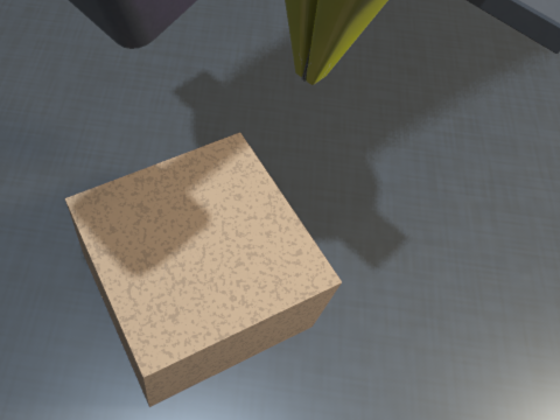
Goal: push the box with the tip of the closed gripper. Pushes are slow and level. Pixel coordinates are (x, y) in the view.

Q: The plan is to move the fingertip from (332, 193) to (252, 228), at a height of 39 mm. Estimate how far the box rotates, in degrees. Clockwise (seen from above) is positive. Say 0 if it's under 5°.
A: 0
